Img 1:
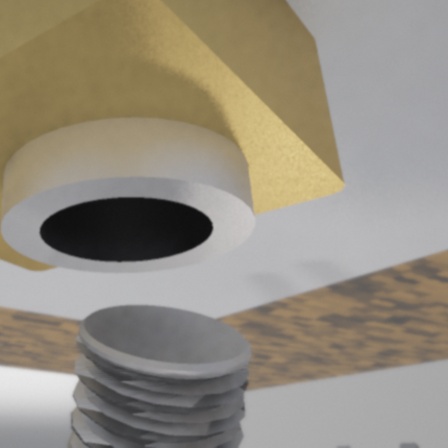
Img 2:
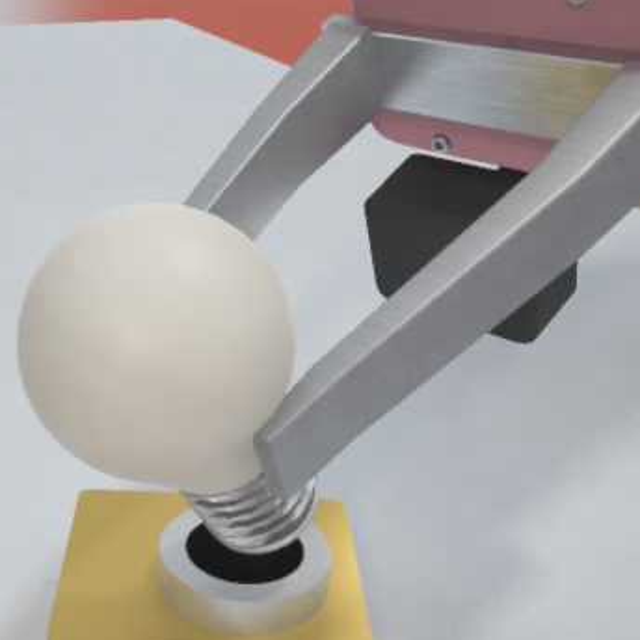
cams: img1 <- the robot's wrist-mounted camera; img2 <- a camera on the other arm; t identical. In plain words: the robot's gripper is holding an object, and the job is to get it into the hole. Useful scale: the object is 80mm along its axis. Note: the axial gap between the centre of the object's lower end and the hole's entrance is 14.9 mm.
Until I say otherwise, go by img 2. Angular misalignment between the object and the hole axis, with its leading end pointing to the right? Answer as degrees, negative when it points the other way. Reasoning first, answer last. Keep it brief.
Leading end at (264, 503)
50 mm back along its center line: (168, 364)
If it were straight, that would be at (281, 284)
The difference has a component of 103.1 px to the left
At about 5.44 px/mm, that's 103.1 / 5.44 = 19.0 mm
Its tail end leans asin(19.0 / 50) = 22° that way, so its leading end points to the right
Answer: 22
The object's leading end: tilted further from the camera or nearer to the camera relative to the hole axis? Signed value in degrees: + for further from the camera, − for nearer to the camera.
27
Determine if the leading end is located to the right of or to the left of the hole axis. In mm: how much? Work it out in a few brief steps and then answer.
Leading end at (264, 503), hole at (244, 547)
Gap along the axis ≈ 14.9 mm
Pushed straight in, it lands at (259, 559)
Its miss has a component of 16.0 px to the right
Scale that way ≈ 4.49 px/mm
Offset = 16.0 / 4.49 = 3.6 mm
Answer: 3.6 mm right
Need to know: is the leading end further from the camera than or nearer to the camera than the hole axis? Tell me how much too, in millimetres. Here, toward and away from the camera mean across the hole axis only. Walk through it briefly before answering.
Img 2: leading end at (264, 503), hole at (244, 547)
Img 1: leading end at (163, 330), hole at (125, 233)
Let g be the gap along the axis, d the offset away from img 2's camera, and s the offset to the right in img 2
s ≈ 3.6 mm
In img 2 it looks 9.7 mm out along the axis: 0.81 g + 0.58 d - 0.01 s = 9.7
In img 1 it looks 14.5 mm out along the axis: 0.93 g - 0.32 d - 0.19 s = 14.5
Solving: g = 14.9 mm, d = -4.1 mm
Answer: 4.1 mm nearer
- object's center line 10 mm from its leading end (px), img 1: (157, 394)
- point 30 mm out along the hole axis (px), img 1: (132, 438)
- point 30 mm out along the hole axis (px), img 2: (252, 432)
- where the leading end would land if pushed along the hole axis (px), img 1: (157, 236)
